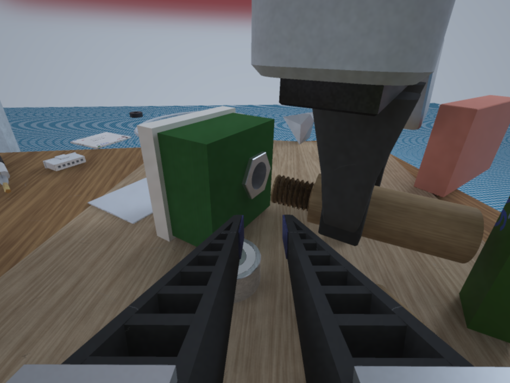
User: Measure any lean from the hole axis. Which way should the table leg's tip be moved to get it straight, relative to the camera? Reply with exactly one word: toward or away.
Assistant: away

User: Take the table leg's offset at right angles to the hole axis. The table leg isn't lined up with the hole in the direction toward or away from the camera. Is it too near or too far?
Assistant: Too near

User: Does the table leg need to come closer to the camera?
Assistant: No.

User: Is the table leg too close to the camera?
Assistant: Yes.

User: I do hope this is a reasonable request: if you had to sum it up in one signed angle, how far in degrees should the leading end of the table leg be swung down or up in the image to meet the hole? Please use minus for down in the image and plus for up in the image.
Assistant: +2.0°

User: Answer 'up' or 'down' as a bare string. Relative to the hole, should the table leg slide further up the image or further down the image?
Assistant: up
